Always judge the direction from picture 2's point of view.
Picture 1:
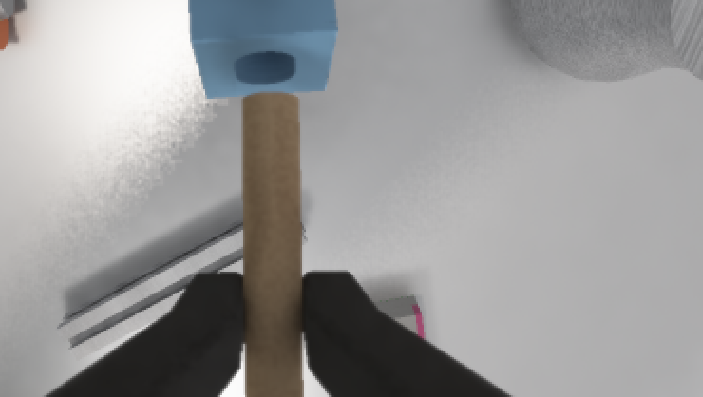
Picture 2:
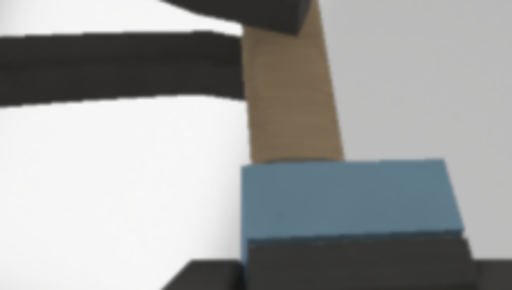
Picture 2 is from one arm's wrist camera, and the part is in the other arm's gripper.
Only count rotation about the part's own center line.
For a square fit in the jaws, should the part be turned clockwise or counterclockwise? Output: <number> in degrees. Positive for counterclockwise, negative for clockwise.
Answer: 2
